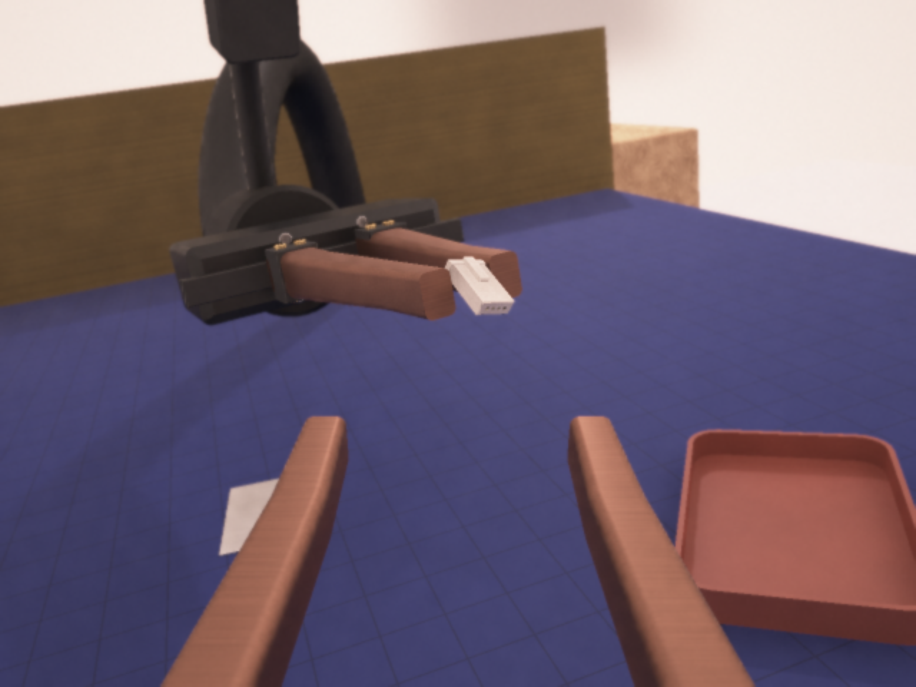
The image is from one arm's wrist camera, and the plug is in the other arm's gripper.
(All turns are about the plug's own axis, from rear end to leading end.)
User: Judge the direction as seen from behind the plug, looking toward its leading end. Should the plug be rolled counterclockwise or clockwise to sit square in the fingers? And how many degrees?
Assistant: 16.8° clockwise
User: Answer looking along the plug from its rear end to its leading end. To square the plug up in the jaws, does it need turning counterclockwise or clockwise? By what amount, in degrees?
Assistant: 16.8° clockwise
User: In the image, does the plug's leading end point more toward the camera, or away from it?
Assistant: Toward
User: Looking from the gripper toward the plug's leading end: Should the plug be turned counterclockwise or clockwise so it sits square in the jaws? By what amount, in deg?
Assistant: 16.8° clockwise
